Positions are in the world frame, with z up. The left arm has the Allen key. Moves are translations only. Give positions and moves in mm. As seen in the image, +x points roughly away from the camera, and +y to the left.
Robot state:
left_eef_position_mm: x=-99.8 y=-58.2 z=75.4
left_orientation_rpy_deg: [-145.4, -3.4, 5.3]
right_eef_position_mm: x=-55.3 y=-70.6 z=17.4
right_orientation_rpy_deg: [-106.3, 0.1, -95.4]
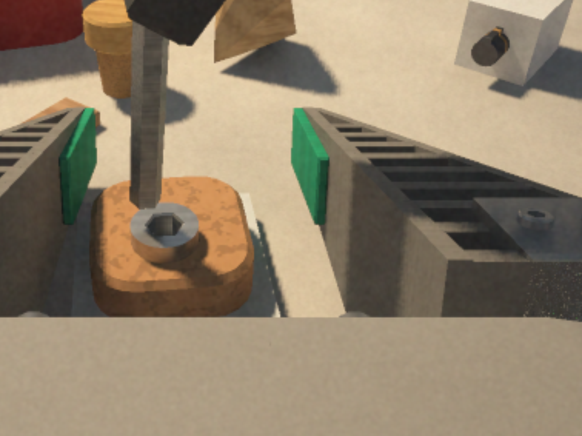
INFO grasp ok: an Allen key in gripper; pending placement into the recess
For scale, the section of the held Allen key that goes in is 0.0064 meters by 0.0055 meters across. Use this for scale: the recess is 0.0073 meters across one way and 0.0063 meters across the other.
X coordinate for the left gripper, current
-99.8

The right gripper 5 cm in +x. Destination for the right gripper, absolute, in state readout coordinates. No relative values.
x=-5.3 y=-70.6 z=17.4

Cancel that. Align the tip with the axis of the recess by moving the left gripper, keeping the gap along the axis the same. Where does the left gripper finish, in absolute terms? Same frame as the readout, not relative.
x=-101.6 y=-61.9 z=75.4
